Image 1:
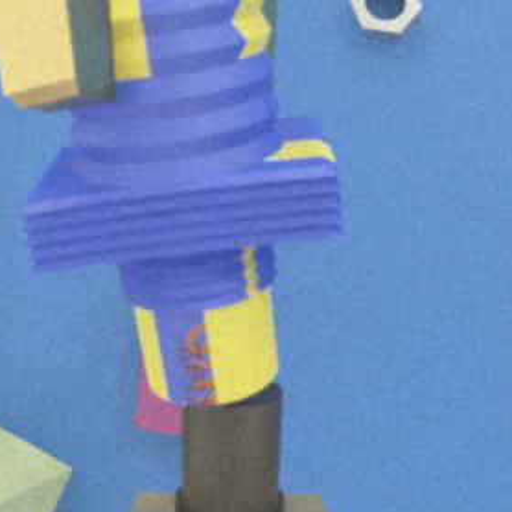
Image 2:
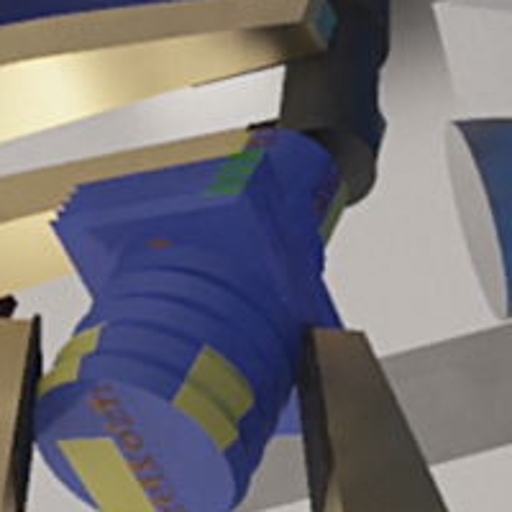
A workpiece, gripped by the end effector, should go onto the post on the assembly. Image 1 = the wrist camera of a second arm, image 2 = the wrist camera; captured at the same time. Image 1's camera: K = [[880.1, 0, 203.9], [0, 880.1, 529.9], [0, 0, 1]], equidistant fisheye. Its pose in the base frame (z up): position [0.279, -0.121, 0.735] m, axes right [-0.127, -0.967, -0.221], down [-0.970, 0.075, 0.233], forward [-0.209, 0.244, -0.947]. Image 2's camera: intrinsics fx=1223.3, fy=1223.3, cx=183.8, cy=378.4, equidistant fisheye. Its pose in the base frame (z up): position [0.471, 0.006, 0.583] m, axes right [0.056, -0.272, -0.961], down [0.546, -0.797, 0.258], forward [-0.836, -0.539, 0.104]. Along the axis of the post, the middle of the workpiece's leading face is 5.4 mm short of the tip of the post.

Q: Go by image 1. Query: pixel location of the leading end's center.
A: (213, 372)
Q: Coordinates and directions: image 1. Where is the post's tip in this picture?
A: (232, 389)
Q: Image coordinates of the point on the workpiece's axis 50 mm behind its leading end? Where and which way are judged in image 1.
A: (171, 101)
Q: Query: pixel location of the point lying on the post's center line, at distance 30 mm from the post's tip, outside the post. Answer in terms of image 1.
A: (235, 233)
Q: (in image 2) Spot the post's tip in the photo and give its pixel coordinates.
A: (324, 170)
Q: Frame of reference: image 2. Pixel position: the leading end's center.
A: (283, 183)
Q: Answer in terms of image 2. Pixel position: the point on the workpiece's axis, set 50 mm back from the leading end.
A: (180, 369)
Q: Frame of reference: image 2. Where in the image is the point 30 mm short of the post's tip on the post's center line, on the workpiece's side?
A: (315, 282)
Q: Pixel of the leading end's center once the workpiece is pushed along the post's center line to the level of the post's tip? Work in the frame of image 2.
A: (285, 165)
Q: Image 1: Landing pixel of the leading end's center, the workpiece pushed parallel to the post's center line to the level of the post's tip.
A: (212, 400)
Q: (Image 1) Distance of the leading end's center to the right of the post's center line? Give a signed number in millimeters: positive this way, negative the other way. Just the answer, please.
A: -4
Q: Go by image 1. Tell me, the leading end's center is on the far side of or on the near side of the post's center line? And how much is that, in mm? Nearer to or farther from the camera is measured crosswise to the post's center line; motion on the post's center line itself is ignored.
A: Near side, 6 mm
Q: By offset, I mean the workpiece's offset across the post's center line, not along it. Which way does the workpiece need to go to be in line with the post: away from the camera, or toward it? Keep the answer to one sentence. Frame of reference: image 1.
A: It needs to go away from the camera.
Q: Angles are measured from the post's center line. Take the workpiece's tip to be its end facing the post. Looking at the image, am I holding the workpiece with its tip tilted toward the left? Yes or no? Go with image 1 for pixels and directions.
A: No
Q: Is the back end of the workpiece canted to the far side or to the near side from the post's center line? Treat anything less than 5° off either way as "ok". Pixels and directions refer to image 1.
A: Near side
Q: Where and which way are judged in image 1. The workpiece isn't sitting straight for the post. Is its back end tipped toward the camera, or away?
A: Toward
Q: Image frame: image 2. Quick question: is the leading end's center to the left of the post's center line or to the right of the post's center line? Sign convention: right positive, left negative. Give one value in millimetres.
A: -7
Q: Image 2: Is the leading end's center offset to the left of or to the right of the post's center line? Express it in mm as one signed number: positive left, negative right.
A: 7
